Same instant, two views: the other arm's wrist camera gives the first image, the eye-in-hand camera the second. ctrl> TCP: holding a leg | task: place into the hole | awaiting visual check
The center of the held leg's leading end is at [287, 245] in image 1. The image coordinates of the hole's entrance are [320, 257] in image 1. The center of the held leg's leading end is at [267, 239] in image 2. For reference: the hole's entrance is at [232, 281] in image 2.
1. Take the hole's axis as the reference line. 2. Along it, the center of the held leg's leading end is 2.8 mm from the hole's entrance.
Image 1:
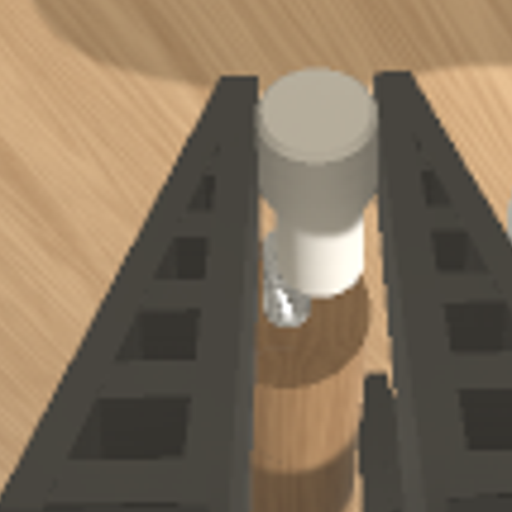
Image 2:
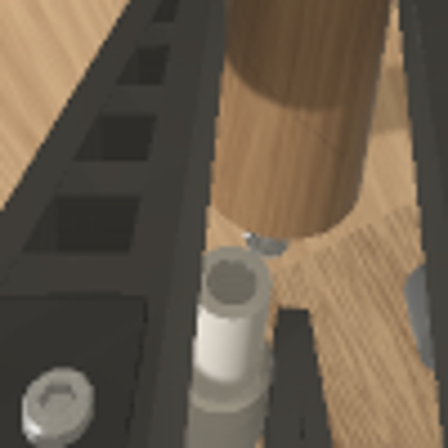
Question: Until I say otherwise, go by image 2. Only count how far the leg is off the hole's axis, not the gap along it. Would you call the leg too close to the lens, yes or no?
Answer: No
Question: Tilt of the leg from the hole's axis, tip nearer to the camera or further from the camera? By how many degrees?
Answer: 0°
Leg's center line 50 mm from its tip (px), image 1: [286, 480]
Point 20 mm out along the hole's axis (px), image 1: [323, 363]
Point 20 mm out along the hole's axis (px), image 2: [248, 154]
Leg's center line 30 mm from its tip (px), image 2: [301, 47]
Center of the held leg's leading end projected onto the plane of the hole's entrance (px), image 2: [264, 256]
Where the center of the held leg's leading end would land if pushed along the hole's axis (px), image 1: [286, 229]
